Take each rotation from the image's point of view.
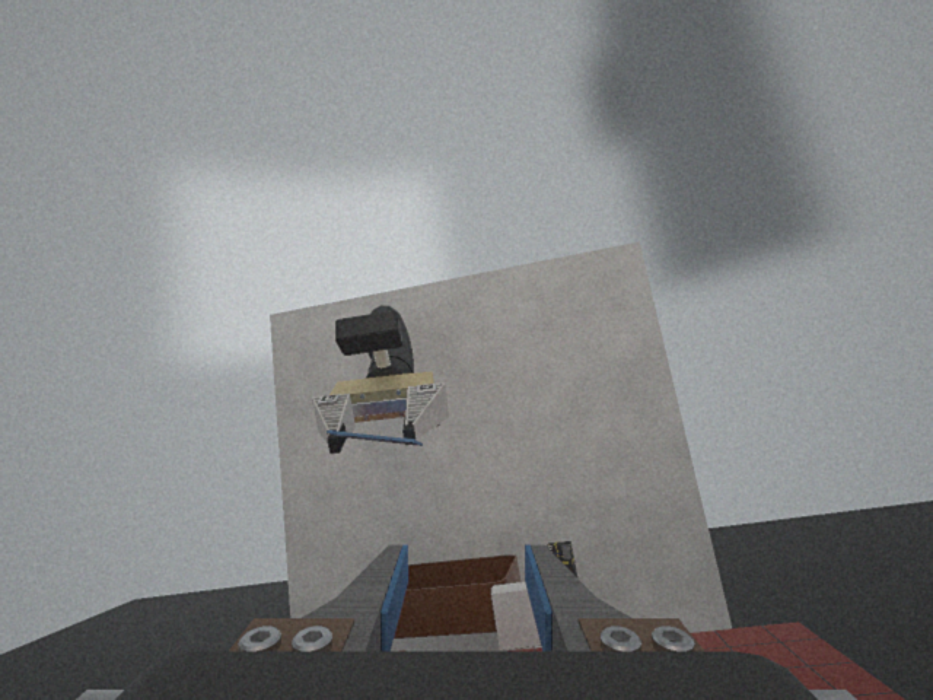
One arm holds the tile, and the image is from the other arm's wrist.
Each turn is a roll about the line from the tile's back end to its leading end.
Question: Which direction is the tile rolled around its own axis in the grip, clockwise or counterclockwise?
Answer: Clockwise
